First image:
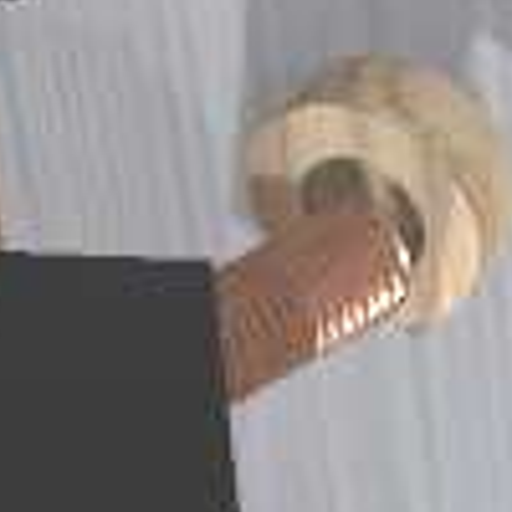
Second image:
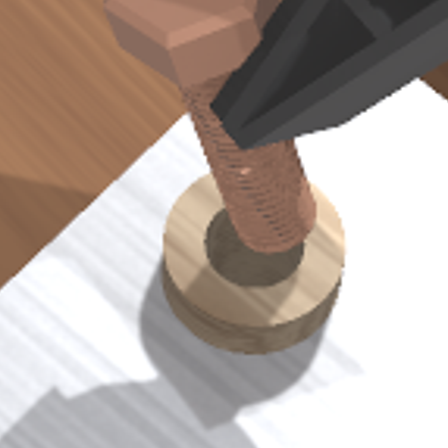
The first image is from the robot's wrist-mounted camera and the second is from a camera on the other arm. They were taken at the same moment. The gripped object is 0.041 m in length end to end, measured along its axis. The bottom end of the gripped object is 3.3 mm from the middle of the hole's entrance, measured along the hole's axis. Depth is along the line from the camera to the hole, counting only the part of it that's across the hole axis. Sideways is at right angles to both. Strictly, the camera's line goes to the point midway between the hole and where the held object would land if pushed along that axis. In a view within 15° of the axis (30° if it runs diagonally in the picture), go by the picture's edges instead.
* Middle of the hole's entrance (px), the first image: [361, 217]
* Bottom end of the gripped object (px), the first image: [363, 259]
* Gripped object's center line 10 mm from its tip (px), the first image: [264, 315]
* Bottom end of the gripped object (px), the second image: [275, 217]
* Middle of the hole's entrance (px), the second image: [254, 243]
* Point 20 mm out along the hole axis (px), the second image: [265, 140]
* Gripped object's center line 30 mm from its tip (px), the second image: [211, 40]
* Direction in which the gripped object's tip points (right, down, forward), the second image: [0.21, 0.50, 0.84]
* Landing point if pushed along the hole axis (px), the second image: [273, 233]
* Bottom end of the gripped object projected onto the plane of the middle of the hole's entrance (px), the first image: [388, 231]

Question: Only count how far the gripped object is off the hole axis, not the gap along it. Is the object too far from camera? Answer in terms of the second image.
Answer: Yes

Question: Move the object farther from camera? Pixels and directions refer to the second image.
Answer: No

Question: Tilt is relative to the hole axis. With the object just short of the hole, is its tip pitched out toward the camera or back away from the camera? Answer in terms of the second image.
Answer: Out toward the camera

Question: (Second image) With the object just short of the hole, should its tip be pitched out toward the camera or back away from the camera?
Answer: Back away from the camera

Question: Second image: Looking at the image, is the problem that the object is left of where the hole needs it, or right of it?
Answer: It's right of it.

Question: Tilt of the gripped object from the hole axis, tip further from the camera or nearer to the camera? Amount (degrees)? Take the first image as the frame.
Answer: Further, 5°

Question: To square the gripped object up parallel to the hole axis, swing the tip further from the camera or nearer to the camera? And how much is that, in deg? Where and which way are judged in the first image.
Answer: Nearer, 5°
